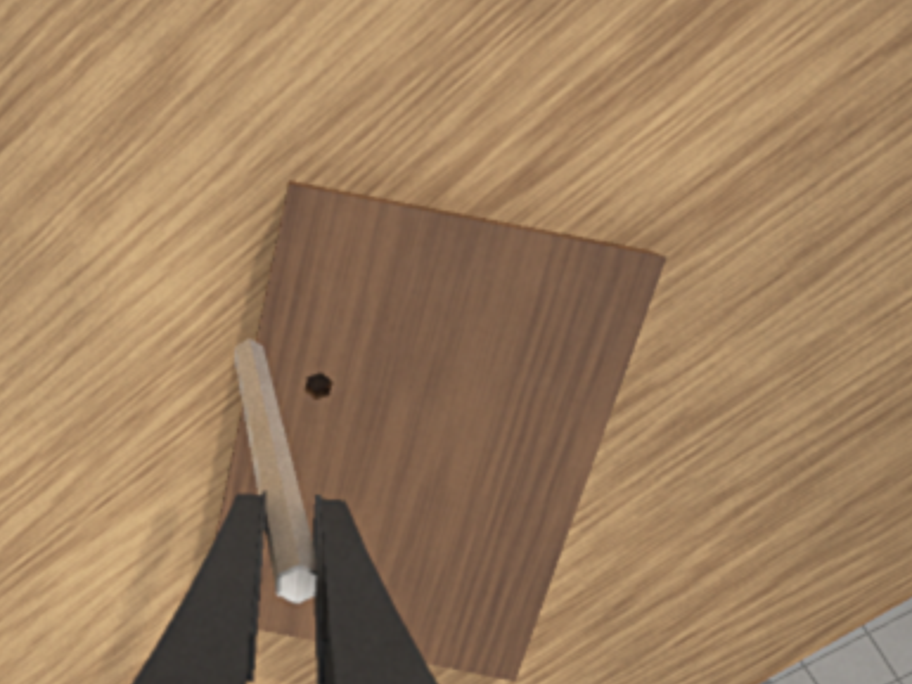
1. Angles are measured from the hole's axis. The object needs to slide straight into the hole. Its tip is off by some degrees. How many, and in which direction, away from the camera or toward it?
8 degrees, toward the camera.
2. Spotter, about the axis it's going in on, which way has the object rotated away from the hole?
Counterclockwise
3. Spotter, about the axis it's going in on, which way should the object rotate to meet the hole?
Clockwise
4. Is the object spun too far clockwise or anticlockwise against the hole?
anticlockwise
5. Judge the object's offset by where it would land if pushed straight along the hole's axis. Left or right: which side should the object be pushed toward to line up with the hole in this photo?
right
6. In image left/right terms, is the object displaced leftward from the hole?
Yes
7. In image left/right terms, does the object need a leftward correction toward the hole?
No
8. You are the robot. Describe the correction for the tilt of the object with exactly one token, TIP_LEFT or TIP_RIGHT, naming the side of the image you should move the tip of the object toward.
TIP_RIGHT
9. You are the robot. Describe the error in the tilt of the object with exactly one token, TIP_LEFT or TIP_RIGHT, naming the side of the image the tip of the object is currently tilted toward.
TIP_LEFT
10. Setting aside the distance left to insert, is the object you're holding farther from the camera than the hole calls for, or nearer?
Nearer
